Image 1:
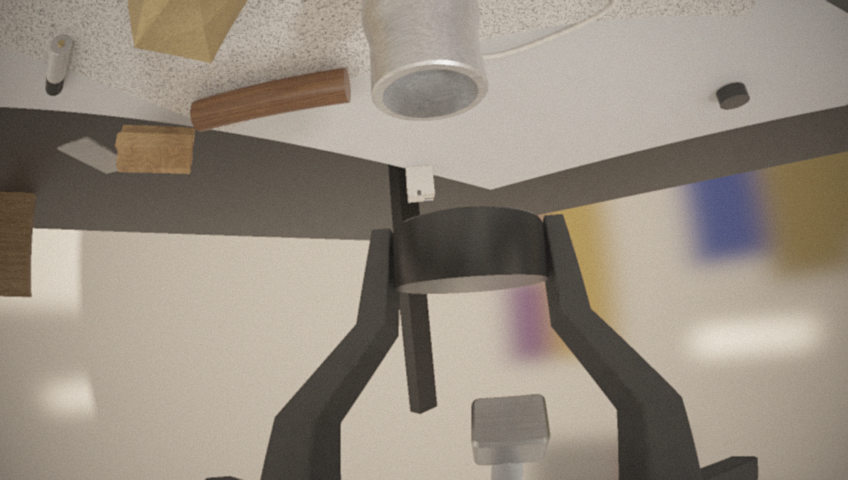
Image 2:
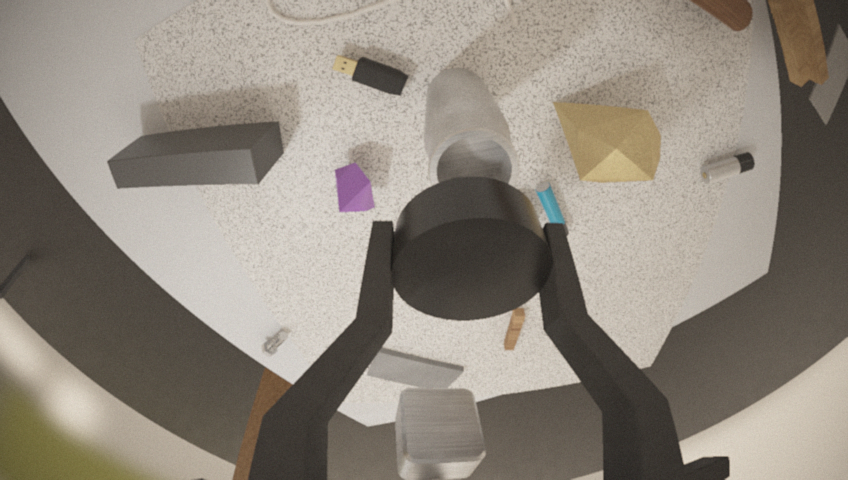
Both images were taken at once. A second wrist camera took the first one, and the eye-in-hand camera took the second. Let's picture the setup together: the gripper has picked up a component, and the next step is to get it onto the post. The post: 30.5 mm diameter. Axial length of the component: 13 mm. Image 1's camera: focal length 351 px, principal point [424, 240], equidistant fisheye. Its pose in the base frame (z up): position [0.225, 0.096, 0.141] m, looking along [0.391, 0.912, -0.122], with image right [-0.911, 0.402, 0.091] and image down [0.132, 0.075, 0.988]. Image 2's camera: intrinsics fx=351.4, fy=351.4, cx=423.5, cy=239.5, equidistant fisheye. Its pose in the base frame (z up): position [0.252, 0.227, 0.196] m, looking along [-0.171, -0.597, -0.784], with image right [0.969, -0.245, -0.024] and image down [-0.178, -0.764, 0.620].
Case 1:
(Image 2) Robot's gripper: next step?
Tilt the component's tail end 7° closer to the camera, pivoting on its leading end. Shift the component 4.8 mm right and 2.3 mm farther from the camera. Then slide it straight on.
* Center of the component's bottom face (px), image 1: [467, 230]
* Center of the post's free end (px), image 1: [430, 96]
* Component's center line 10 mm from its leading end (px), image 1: [470, 272]
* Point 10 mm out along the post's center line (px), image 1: [434, 130]
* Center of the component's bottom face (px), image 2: [467, 235]
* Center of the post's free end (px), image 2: [474, 172]
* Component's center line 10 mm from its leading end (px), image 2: [471, 267]
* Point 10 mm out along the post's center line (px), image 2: [477, 187]
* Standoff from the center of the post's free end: 35.7 mm
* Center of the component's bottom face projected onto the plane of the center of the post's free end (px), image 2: [458, 168]
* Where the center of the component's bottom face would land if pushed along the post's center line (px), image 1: [450, 95]

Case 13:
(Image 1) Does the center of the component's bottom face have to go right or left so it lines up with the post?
Left

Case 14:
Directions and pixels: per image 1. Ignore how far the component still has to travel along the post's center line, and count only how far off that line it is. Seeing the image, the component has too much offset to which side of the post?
The right

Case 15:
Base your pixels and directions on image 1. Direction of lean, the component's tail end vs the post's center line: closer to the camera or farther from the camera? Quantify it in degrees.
7° closer

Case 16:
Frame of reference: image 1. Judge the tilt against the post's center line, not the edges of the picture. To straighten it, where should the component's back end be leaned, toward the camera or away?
It should be leaned away from the camera.

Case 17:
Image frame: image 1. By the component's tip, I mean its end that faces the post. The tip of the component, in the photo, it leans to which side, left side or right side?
right

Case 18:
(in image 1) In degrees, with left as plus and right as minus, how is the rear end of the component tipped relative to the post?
+2°
